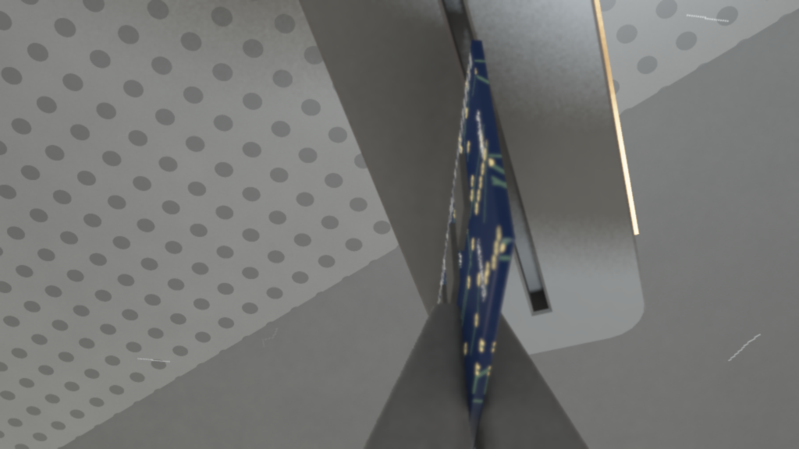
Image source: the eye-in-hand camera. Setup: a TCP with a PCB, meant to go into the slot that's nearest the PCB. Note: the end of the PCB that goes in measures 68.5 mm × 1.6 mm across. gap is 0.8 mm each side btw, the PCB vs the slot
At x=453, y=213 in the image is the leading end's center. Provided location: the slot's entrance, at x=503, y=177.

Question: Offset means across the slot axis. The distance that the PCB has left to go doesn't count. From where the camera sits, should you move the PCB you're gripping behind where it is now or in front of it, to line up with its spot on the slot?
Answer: In front
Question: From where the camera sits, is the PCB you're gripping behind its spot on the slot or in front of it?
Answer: Behind
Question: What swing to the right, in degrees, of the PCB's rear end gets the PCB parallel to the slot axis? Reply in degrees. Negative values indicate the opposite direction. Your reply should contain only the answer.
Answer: 0
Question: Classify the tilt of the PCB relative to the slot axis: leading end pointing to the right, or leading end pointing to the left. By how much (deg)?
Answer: 0°
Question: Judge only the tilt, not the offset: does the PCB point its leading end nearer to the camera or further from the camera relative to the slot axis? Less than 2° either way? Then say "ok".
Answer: ok
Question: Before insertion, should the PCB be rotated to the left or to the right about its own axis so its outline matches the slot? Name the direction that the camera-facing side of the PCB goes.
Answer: left
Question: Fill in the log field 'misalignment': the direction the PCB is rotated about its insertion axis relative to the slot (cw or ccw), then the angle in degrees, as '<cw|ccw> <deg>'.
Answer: cw 21
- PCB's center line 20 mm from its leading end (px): x=459, y=290
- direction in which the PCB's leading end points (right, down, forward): [0.00, -0.63, 0.78]
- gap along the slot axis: 2 mm
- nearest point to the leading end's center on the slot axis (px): x=504, y=185
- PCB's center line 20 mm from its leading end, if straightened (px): x=460, y=290
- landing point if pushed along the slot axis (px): x=453, y=206
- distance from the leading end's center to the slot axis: 11 mm
